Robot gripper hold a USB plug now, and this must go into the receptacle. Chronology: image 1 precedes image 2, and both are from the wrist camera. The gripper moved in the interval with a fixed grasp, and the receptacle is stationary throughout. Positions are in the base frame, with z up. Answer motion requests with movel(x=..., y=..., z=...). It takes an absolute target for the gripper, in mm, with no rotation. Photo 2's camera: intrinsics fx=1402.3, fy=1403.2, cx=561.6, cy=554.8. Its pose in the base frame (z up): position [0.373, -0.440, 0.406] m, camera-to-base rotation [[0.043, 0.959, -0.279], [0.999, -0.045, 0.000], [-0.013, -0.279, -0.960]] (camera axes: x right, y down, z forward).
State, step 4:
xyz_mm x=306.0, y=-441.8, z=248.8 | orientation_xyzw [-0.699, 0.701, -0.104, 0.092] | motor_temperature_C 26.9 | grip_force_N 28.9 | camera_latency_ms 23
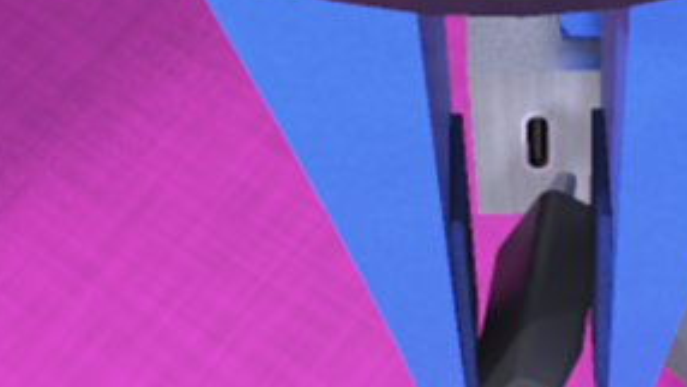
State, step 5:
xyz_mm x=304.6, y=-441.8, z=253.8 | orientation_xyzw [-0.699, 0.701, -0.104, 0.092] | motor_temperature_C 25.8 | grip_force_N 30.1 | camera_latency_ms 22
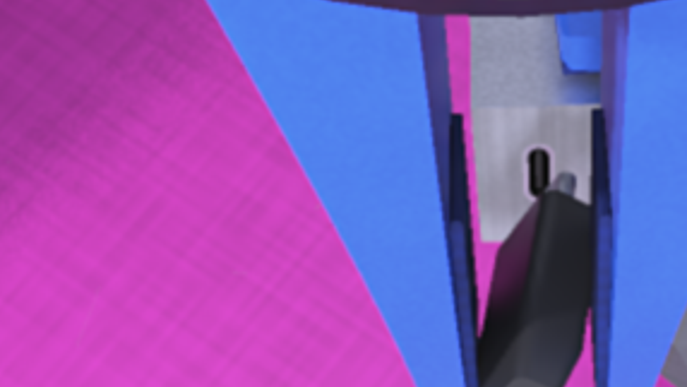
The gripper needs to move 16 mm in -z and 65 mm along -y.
movel(x=304.6, y=-506.8, z=237.8)
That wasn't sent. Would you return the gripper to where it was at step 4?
movel(x=306.0, y=-441.8, z=248.8)
